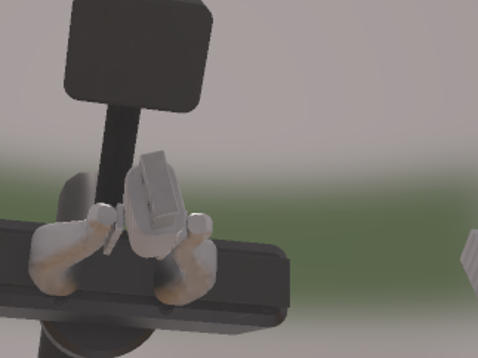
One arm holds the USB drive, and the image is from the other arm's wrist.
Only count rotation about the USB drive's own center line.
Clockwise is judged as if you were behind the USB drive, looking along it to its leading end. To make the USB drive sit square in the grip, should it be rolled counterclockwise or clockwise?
Counterclockwise
